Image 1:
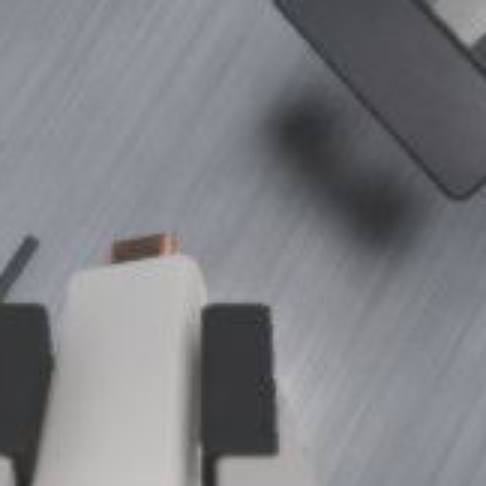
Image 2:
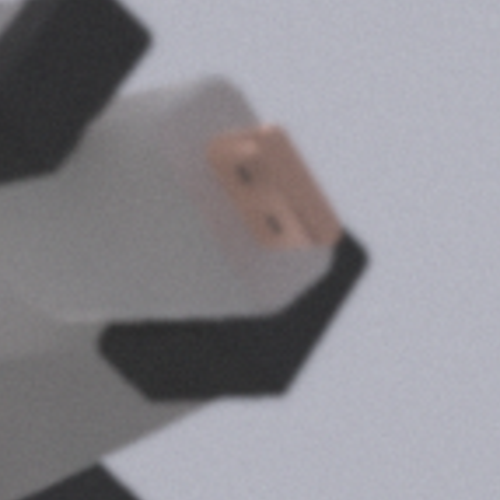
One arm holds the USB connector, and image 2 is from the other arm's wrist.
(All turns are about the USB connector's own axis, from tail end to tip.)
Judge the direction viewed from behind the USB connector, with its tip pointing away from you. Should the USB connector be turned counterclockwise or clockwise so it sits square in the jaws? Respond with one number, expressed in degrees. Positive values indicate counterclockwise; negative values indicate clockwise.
-15

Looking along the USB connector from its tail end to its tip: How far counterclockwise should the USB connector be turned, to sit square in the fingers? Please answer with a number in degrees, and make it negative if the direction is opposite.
-15

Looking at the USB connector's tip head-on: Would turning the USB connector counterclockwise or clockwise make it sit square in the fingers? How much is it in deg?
15 deg counterclockwise
